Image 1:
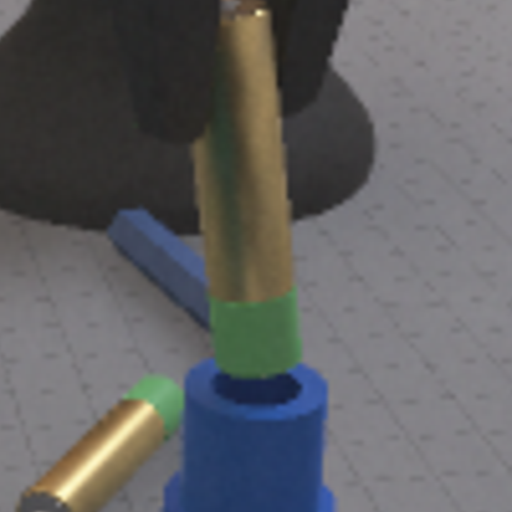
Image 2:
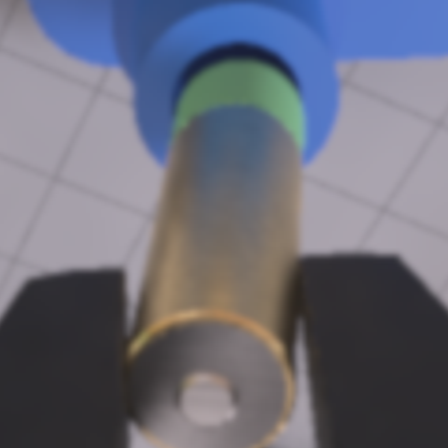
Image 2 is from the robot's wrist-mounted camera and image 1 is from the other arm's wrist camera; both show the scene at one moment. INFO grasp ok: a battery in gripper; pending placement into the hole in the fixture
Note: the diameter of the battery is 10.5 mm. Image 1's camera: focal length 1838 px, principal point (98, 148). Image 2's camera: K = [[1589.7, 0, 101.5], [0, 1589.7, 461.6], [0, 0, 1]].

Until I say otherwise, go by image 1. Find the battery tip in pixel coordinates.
(258, 361)

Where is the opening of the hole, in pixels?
(256, 385)

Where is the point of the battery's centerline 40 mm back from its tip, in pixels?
(226, 41)

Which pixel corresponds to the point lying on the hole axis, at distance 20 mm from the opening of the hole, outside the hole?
(265, 232)

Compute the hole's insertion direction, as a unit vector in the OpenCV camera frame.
[-0.02, 0.94, 0.34]

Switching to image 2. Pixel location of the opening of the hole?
(236, 102)

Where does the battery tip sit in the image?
(240, 121)

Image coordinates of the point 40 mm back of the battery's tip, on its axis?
(211, 359)

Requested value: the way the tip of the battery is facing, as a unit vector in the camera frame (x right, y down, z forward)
[0.12, -0.55, 0.83]

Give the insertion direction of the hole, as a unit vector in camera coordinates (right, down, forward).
[0.02, -0.63, 0.77]

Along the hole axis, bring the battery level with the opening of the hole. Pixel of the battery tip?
(238, 103)

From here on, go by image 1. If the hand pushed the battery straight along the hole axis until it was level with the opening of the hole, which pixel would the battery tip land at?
(257, 385)

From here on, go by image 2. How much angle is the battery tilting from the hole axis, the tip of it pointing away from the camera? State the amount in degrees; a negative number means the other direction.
7

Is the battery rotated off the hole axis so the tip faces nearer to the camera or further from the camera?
Further

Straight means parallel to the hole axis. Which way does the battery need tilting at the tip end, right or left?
Left

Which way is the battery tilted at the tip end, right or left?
Right

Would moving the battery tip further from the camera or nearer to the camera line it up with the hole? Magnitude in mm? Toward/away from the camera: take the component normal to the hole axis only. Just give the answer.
Nearer, 0.1 mm
